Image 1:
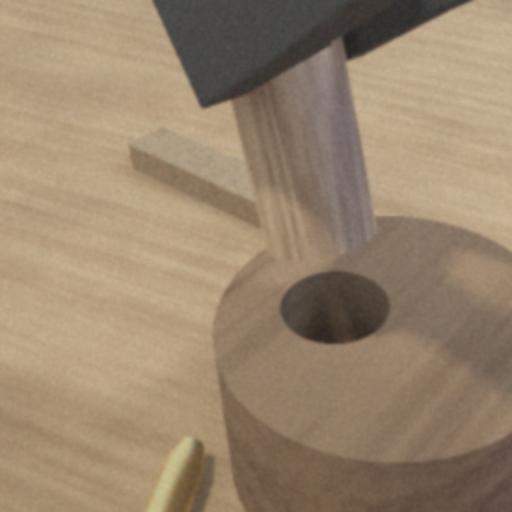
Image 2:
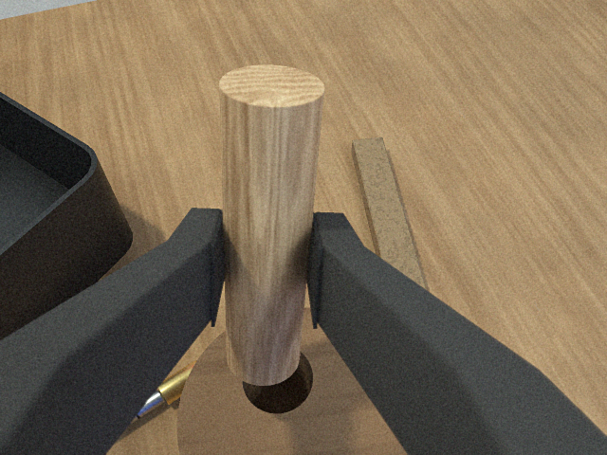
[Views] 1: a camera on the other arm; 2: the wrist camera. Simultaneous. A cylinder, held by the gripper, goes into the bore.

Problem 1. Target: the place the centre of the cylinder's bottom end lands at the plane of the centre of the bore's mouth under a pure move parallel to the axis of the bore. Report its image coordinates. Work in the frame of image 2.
(267, 378)
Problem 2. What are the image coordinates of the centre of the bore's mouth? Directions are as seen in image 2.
(277, 377)
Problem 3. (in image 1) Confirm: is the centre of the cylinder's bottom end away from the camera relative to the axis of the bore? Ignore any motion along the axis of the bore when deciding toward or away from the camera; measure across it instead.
No
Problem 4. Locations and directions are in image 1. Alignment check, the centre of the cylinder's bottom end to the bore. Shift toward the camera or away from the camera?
Away
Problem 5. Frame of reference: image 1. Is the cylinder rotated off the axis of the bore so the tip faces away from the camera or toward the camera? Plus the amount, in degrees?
Toward, 17 deg
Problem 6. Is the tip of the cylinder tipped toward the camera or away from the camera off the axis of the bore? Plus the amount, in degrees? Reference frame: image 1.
Toward, 17 deg
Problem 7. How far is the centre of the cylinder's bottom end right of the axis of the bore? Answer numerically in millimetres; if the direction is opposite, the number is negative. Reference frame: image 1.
-2.7
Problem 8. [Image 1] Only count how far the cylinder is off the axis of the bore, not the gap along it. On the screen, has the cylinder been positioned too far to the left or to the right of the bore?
It has been positioned too far to the left.
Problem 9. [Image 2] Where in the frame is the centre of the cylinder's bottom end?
(263, 355)
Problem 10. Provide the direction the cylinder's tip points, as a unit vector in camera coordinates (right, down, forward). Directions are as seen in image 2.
[-0.06, 0.80, 0.60]
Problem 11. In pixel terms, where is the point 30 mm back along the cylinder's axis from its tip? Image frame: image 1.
(293, 103)
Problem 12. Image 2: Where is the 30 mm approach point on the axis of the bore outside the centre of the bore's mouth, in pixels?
(273, 346)
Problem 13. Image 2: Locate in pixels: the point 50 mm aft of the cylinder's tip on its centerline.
(267, 239)
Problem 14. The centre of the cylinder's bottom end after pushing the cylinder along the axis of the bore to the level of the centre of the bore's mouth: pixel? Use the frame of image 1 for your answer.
(324, 314)
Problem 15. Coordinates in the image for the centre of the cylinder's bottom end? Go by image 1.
(322, 237)
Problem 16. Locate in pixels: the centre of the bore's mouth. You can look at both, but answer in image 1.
(335, 305)
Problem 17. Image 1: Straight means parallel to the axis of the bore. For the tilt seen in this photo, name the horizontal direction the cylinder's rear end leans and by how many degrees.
Left, 10°
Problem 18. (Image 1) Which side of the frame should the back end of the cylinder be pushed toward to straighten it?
Right
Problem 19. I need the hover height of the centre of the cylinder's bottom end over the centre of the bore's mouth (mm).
22.7 mm
